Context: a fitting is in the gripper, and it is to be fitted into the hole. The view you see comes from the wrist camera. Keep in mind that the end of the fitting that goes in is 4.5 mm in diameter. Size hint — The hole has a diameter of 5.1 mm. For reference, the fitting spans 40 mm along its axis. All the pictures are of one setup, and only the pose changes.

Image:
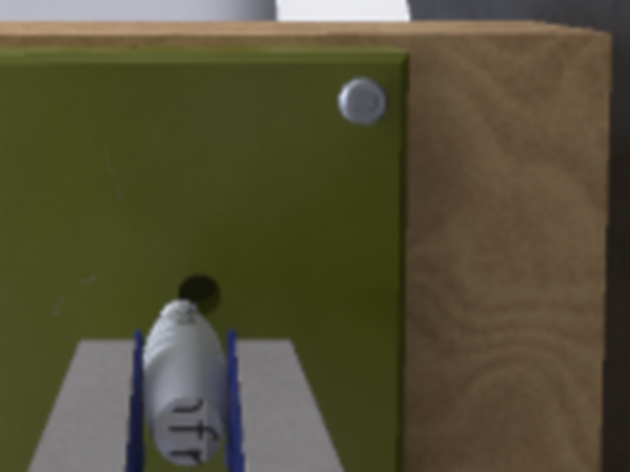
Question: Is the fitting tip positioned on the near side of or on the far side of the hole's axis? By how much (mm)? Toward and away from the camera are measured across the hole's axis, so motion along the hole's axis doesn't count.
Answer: 2 mm to the far side
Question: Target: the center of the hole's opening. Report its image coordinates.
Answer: [199, 295]

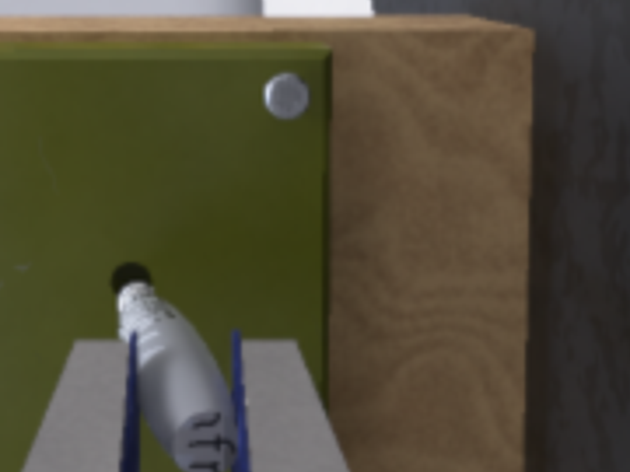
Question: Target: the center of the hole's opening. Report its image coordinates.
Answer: [131, 282]

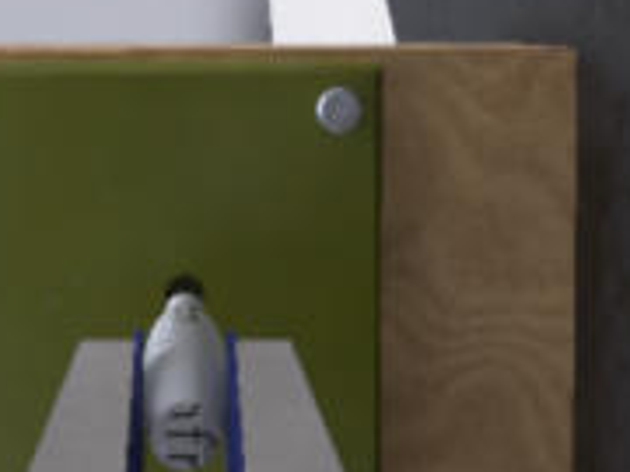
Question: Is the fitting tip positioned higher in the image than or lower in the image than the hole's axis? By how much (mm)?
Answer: 0 mm
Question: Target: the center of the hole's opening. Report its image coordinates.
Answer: [185, 295]

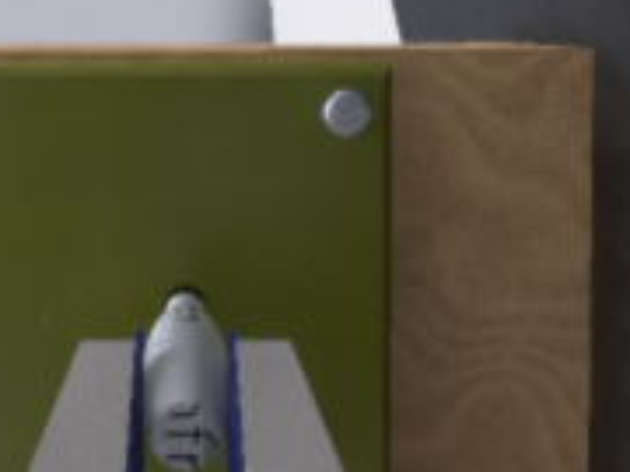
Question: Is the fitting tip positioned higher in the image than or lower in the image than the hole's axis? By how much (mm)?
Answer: 0 mm
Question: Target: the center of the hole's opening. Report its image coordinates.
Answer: [186, 306]

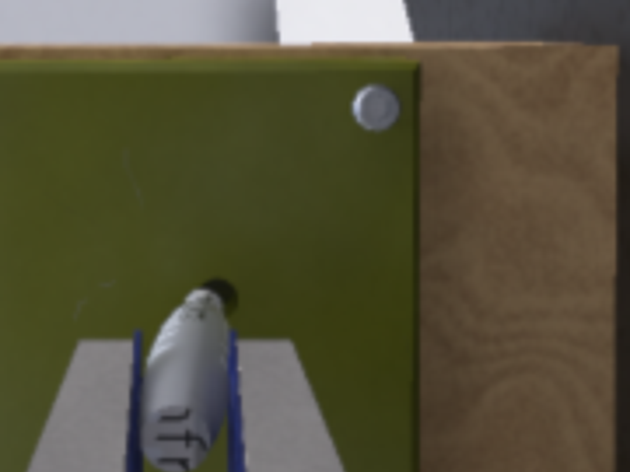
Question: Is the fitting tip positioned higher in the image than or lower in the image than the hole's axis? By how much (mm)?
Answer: 0 mm
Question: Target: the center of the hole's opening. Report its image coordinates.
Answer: [217, 299]

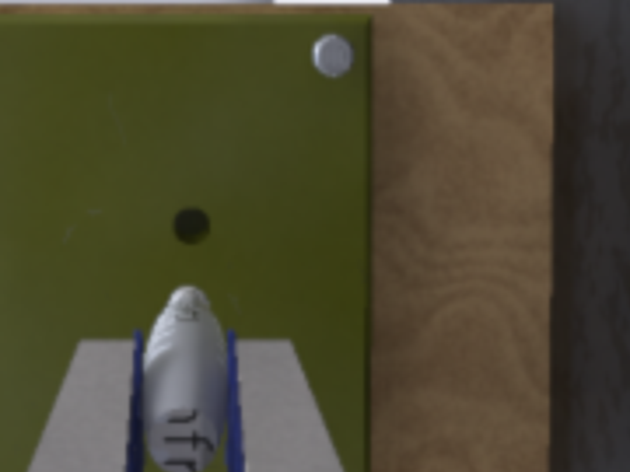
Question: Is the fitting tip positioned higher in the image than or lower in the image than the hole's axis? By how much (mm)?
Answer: 5 mm lower
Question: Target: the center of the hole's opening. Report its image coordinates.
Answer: [191, 226]

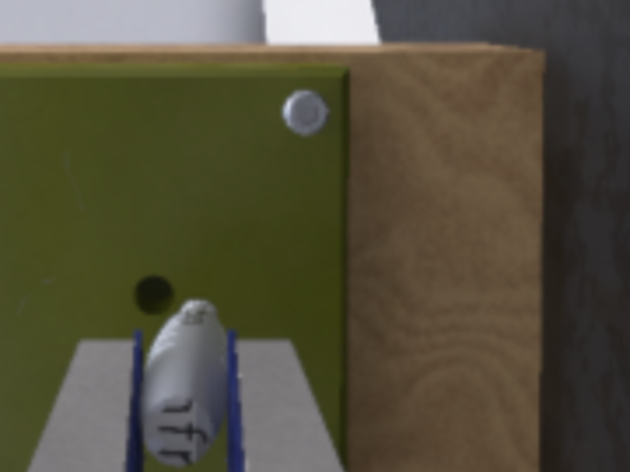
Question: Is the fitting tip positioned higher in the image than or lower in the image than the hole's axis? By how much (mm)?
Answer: 0 mm
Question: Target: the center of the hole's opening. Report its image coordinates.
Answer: [154, 295]

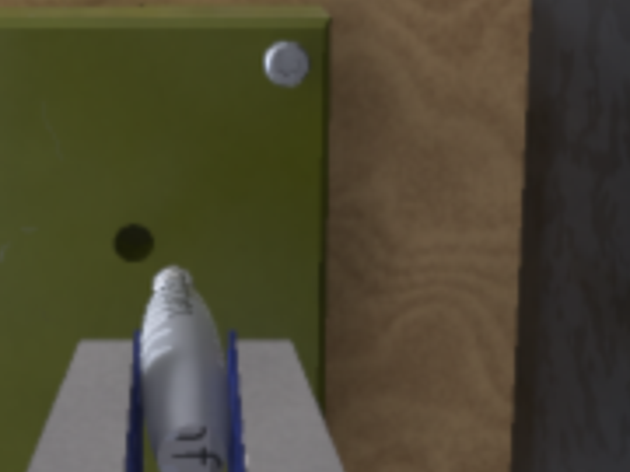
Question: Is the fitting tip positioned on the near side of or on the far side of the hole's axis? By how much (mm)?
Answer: 1 mm to the far side
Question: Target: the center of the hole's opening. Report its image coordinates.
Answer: [133, 243]
